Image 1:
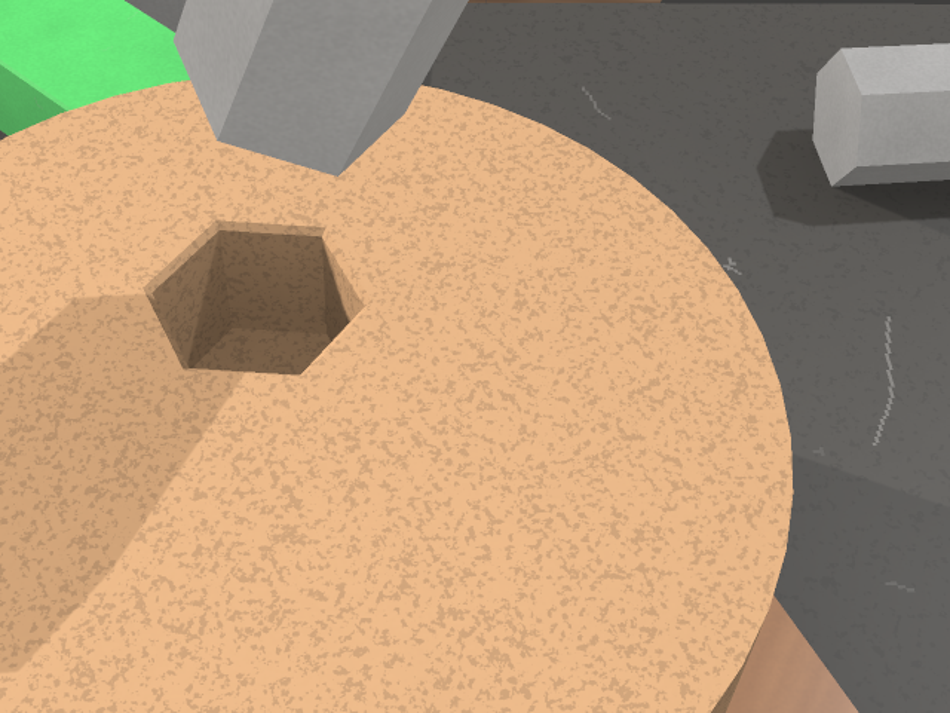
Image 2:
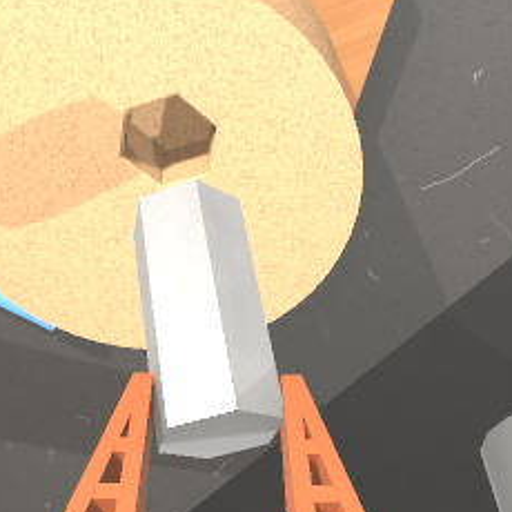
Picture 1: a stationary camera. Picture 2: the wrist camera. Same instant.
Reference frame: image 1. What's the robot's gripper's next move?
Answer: Swing the held peg's tail end 18 deg left and 12 deg away from the camera, pivoting on its tip. Shift the held peg 6.9 mm left and 2.4 mm towards the camera. Then slide it straight in.
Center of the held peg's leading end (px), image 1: (291, 77)
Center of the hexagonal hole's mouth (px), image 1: (257, 295)
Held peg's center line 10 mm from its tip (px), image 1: (315, 25)
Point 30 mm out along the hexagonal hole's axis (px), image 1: (241, 137)
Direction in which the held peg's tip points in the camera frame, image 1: [-0.38, 0.47, 0.80]
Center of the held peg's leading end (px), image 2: (185, 217)
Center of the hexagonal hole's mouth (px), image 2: (168, 143)
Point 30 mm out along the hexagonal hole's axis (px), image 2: (160, 197)
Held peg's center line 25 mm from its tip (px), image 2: (198, 298)
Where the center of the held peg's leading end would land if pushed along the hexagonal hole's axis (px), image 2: (192, 148)
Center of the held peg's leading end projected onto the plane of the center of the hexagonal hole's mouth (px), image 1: (305, 278)
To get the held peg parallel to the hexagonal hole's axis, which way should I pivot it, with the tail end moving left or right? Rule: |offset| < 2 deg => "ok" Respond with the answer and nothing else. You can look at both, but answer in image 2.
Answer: Left
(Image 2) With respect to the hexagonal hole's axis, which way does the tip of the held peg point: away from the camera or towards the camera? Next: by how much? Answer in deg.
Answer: 17 deg towards
